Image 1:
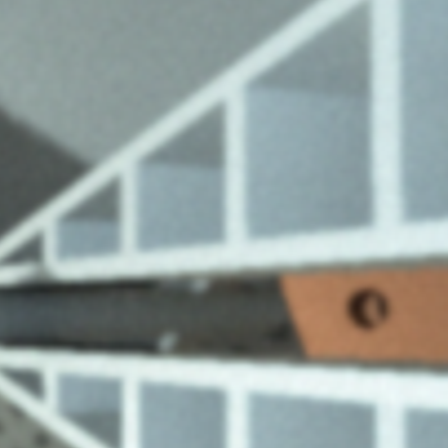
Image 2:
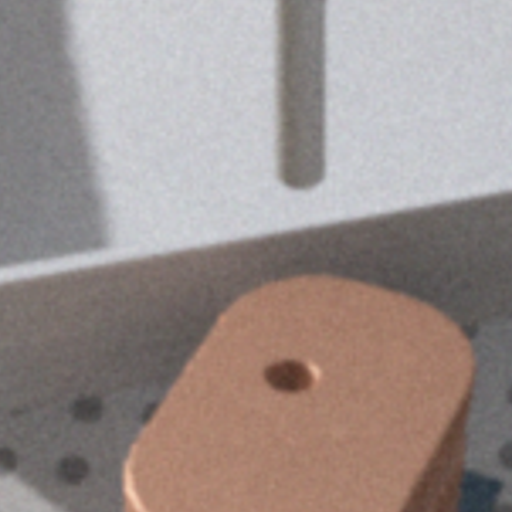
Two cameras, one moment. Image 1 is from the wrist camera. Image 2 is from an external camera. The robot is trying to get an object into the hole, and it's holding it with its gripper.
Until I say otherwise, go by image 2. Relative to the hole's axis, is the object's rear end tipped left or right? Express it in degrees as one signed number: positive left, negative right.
4
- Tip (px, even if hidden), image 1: (270, 310)
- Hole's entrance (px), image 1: (367, 308)
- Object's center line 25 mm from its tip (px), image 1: (176, 313)
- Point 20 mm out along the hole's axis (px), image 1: (316, 308)
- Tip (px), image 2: (300, 178)
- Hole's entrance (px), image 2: (290, 375)
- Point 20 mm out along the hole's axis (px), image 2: (298, 265)
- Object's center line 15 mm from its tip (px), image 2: (300, 84)
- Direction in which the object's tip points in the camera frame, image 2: [-0.06, 0.77, 0.64]
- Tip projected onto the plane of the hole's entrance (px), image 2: (285, 374)
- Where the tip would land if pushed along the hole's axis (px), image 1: (364, 310)
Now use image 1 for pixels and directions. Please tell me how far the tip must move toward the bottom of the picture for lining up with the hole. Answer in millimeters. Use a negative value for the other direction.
-0.3
